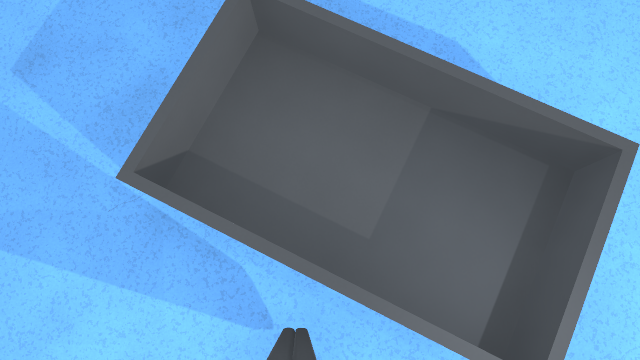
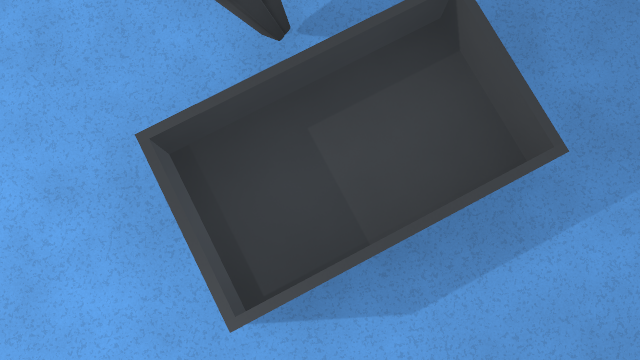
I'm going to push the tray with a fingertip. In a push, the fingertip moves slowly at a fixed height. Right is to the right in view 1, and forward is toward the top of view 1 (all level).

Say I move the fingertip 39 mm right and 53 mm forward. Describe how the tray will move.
It slides, and turns counterclockwise by about 20° (seen from above).

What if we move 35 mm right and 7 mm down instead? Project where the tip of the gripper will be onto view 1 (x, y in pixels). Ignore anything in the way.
[402, 339]

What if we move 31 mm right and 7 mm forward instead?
[392, 318]
